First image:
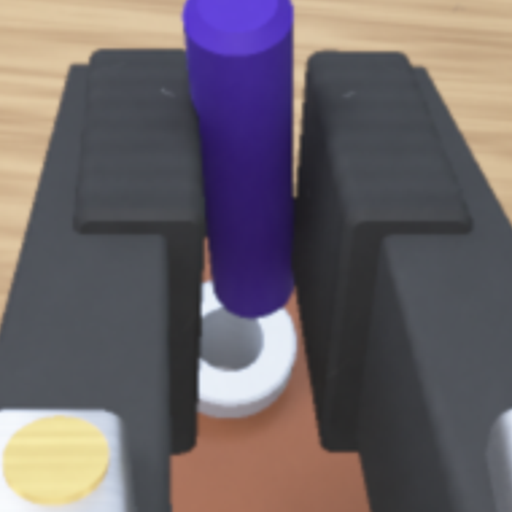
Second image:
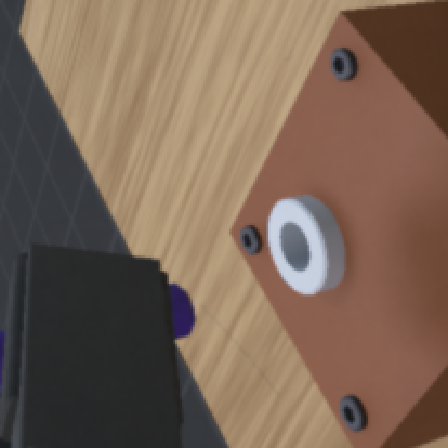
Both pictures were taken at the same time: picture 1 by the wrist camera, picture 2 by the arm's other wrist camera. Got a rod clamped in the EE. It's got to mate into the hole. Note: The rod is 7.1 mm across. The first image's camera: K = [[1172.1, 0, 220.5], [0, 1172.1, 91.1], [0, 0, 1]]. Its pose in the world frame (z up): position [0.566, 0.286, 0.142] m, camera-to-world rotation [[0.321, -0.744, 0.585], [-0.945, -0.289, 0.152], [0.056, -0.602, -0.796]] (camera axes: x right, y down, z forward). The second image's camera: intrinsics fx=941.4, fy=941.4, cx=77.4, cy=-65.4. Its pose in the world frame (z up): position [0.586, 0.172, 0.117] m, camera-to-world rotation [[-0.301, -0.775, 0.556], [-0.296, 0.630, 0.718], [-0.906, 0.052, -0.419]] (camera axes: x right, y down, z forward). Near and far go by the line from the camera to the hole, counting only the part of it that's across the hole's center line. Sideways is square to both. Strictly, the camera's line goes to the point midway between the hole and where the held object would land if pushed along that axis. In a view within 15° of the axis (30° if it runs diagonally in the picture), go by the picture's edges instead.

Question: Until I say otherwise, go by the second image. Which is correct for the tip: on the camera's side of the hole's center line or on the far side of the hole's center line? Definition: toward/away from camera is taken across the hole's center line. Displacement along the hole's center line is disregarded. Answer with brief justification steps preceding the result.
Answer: The second image: tip at (186, 307), hole at (294, 246)
The first image: tip at (253, 287), hole at (229, 338)
Let g be the gap along the axis, d the offset away from the second image's camera, and s the offset downward in the second image
s ≈ 4.6 mm
In the second image it looks 16.5 mm out along the axis: 0.82 g + 0.57 d - 0.01 s = 16.5
In the first image it looks 1.5 mm across the axis (right is positive): -0.91 d - 0.42 s = 1.5
Solving: g = 22.8 mm, d = -3.8 mm
Answer: camera's side
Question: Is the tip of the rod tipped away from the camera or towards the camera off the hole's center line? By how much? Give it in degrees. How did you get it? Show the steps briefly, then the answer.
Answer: Tip at (186, 307)
10 mm back along its center line: (120, 326)
If it were straight, that would be at (122, 323)
The difference has a component of 3.2 px away from the camera
At about 3.02 px/mm, that's 3.2 / 3.02 = 1.1 mm
Its back end leans asin(1.1 / 10) = 6° that way, so its tip points towards the camera
Answer: towards, 6°
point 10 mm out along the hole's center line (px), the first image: (235, 294)
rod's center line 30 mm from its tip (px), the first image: (240, 64)
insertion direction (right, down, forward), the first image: [-0.06, 0.60, 0.80]
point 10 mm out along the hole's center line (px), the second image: (240, 259)
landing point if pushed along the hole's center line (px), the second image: (318, 274)
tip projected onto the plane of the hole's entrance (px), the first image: (236, 392)
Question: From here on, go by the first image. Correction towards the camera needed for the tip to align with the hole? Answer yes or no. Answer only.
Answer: no
